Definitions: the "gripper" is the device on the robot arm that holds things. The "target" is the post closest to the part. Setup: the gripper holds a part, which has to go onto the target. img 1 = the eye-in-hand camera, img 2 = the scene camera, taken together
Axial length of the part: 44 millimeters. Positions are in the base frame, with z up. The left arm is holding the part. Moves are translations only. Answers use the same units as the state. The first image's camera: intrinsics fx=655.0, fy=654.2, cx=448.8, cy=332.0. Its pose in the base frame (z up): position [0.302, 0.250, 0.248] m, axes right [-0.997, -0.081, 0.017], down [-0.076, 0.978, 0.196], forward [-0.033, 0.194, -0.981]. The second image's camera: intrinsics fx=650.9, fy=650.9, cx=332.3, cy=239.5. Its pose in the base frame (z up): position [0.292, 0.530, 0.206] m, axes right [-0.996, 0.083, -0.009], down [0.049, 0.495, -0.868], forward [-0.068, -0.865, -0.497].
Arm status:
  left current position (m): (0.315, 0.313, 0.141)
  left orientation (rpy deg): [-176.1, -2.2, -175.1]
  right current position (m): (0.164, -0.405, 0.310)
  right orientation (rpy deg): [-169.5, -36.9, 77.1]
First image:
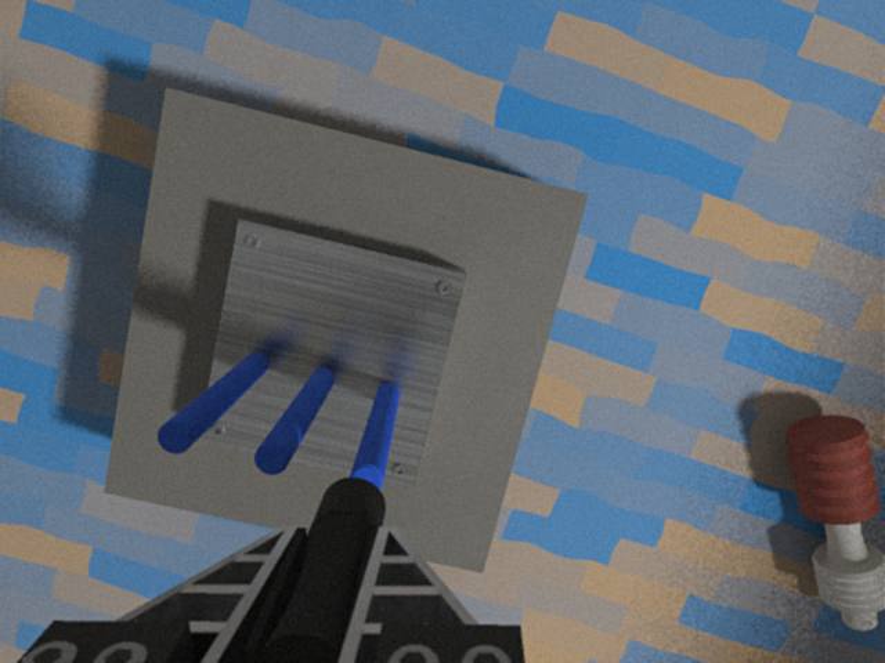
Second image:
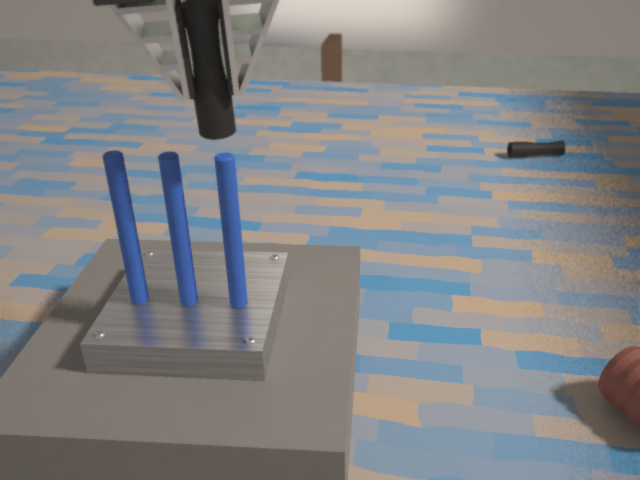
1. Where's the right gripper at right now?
(0.164, -0.405, 0.310)

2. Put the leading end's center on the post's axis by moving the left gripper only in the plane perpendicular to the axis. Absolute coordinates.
(0.314, 0.312, 0.141)

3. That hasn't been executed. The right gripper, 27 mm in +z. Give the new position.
(0.164, -0.405, 0.337)
